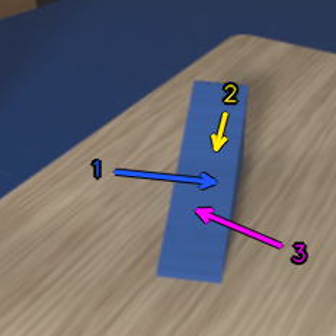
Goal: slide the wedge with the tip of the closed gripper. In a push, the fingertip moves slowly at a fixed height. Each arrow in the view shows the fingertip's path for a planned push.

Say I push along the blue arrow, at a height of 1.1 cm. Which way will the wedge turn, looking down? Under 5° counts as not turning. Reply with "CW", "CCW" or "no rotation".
CCW
